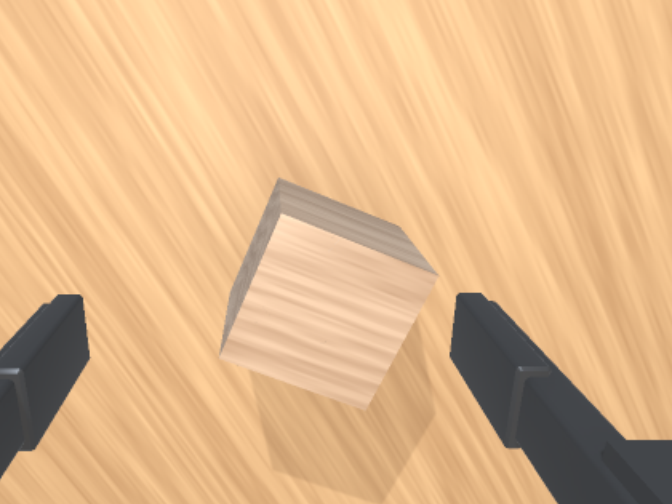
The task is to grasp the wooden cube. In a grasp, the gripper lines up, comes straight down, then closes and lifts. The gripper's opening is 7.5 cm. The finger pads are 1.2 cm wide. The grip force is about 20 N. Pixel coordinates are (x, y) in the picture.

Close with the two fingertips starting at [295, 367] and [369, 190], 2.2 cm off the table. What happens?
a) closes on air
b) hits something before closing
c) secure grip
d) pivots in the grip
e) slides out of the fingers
c
